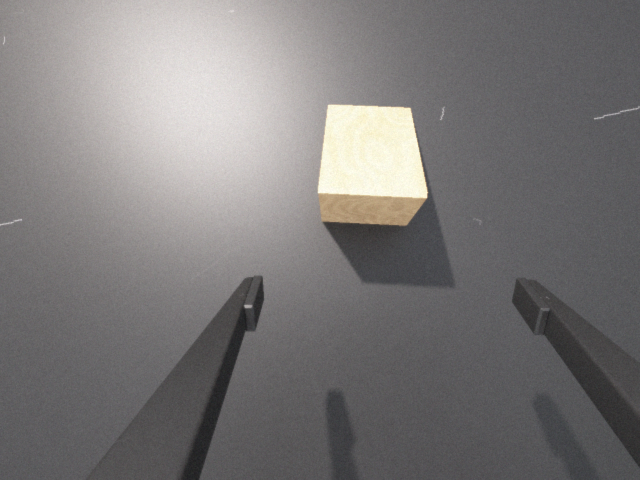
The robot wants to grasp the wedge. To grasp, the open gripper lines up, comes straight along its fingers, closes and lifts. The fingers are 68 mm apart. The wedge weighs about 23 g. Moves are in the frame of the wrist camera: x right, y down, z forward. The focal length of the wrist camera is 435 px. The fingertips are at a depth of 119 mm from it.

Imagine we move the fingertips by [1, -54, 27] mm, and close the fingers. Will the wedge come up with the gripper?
No
